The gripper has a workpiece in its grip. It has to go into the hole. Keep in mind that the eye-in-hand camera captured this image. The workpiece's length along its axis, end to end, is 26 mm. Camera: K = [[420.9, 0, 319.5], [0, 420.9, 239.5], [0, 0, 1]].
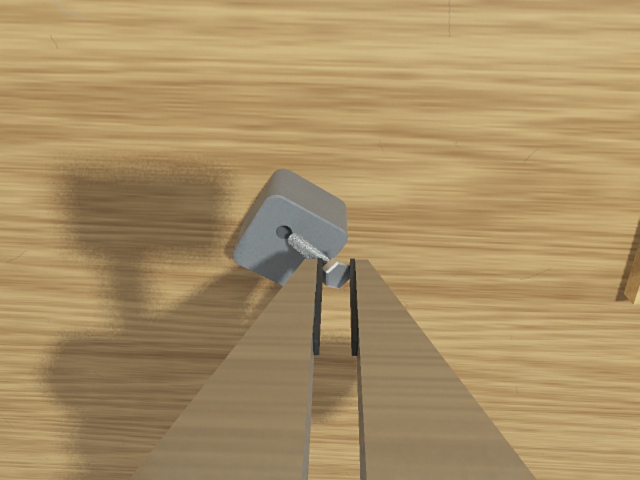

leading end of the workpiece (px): [294, 239]
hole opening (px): [284, 232]
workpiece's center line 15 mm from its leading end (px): [317, 258]
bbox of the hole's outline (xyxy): [275, 225, 292, 239]
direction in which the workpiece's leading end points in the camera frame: [-0.44, -0.32, 0.84]
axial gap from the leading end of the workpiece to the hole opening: 0.21 cm
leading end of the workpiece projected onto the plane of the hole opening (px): [294, 235]
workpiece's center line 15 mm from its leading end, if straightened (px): [289, 272]
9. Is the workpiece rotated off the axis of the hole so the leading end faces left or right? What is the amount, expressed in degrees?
25 deg left
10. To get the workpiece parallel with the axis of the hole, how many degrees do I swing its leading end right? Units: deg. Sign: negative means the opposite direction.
25
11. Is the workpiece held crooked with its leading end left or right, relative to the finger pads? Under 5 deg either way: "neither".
left
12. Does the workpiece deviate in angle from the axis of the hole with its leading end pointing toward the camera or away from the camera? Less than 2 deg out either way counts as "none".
away
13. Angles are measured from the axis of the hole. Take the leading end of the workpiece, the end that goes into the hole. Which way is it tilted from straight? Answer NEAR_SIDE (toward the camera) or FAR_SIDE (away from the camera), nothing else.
FAR_SIDE
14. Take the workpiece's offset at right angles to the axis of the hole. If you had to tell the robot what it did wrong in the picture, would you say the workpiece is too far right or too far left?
I'd say it's too far right.
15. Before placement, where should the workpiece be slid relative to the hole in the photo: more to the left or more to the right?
It should be slid more to the left.
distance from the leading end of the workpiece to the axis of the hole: 0.32 cm
